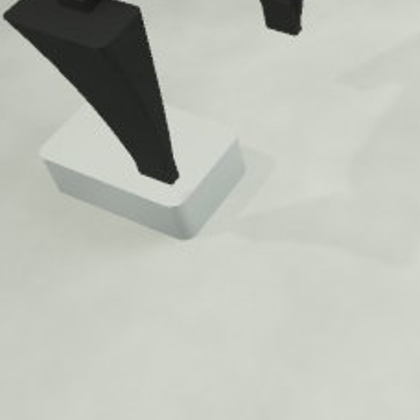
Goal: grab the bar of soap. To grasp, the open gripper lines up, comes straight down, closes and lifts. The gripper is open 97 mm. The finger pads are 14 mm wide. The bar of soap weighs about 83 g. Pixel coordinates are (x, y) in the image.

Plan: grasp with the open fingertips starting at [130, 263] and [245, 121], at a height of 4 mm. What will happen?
It's held firmly, and lifts cleanly.
